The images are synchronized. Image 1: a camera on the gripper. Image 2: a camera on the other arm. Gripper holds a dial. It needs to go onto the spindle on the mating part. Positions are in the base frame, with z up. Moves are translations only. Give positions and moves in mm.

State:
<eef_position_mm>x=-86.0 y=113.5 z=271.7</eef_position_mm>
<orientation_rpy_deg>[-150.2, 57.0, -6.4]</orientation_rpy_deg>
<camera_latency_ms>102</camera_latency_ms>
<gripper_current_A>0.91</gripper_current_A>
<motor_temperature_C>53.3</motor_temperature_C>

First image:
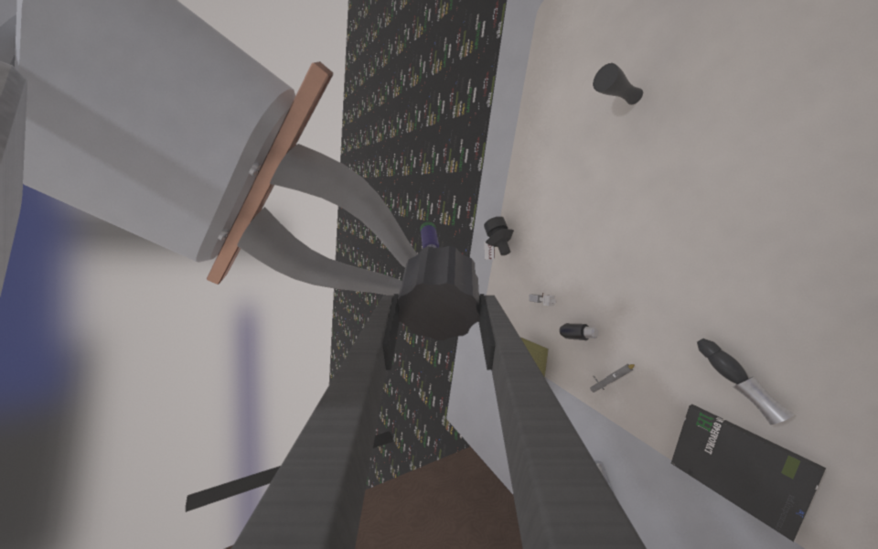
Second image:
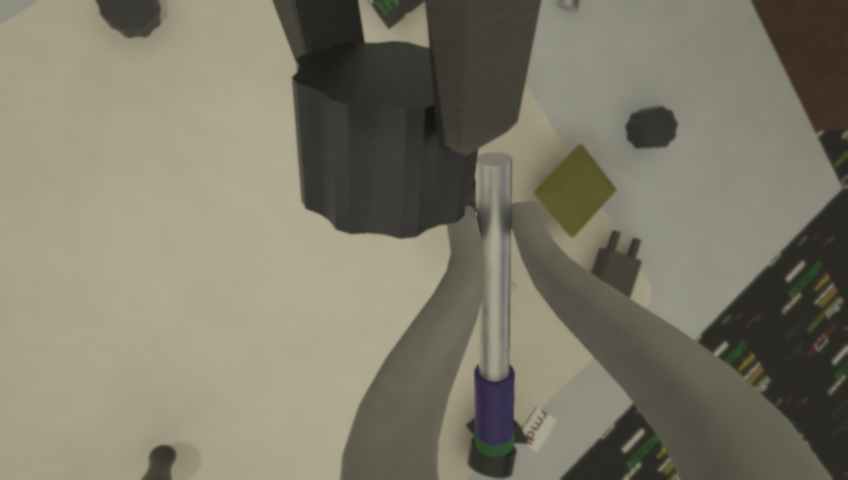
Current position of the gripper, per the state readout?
x=-86.0 y=113.5 z=271.7

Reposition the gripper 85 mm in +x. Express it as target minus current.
x=85.0 y=0.0 z=0.0
